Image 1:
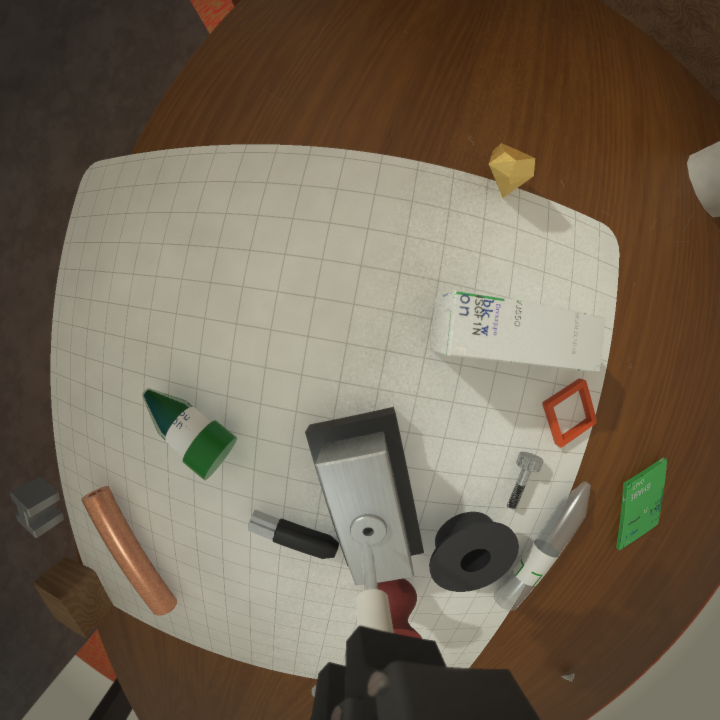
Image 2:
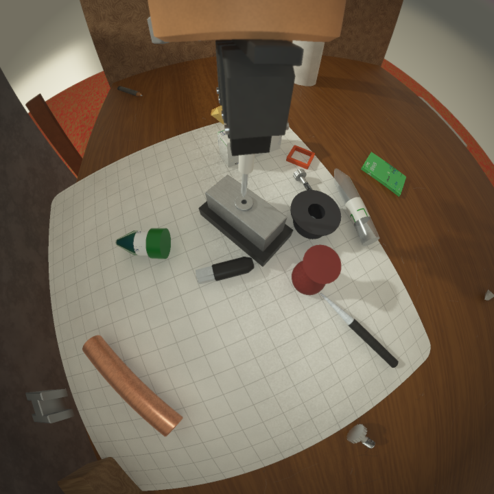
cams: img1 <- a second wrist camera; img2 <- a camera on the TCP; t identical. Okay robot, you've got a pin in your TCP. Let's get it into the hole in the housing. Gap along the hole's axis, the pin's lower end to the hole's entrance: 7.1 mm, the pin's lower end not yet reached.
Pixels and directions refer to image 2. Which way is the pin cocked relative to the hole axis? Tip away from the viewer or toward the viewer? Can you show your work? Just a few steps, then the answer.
Tip at (243, 197)
30 mm back along its center line: (245, 170)
If it were straight, that would be at (243, 171)
The difference has a component of 1.3 px away from the viewer
At about 1.05 px/mm, that's 1.3 / 1.05 = 1.2 mm
Its tail end leans asin(1.2 / 30) = 2° that way, so its tip points toward the viewer
So: Toward
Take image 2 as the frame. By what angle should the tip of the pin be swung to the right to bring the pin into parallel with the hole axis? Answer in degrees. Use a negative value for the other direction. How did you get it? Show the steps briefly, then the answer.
Tip at (243, 197)
30 mm back along its center line: (245, 170)
If it were straight, that would be at (243, 171)
The difference has a component of 2.2 px to the right
At about 1.46 px/mm, that's 2.2 / 1.46 = 1.5 mm
Its tail end leans asin(1.5 / 30) = 3° that way, so its tip points to the left
So: +3
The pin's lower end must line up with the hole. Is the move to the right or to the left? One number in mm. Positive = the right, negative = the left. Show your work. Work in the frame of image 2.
Tip at (243, 197), hole at (244, 201)
Gap along the axis ≈ 7.1 mm
Pushed straight in, it lands at (243, 202)
Its miss has a component of 0.5 px to the left
Scale that way ≈ 1.22 px/mm
Offset = 0.5 / 1.22 = 0.4 mm
So: +0.4
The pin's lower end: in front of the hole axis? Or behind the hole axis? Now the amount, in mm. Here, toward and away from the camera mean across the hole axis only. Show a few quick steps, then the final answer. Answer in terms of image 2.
Image 2: tip at (243, 197), hole at (244, 201)
Image 1: tip at (366, 542), hole at (368, 531)
Let g be the gap along the axis, d the offset away from image 2's camera, and s the offset to the right in image 2
s ≈ -0.5 mm
In image 2 it looks 3.6 mm out along the axis: 0.57 g + 0.82 d = 3.6
In image 1 it looks 4.4 mm out along the axis: 0.59 g - 0.66 d + 0.46 s = 4.4
Solving: g = 7.2 mm, d = -0.6 mm
So: In front, 0.6 mm
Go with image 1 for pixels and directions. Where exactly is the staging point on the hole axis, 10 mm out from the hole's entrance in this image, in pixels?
(368, 546)
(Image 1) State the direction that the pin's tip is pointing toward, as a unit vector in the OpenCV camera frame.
[-0.04, -0.09, 0.99]
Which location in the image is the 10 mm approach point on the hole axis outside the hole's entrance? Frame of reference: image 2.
(244, 194)
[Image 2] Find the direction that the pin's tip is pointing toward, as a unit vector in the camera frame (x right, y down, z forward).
[-0.06, 0.43, 0.90]
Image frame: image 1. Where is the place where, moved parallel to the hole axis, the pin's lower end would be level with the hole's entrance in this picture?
(366, 532)
